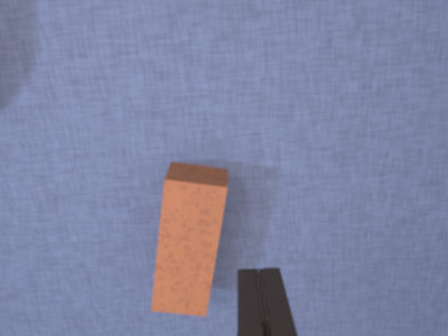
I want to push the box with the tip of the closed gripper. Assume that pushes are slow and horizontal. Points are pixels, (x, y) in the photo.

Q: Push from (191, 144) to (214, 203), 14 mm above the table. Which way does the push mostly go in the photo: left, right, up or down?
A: down

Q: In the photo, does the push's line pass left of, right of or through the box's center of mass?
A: Right of it

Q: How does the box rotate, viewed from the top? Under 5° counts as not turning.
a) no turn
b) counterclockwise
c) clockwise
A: c
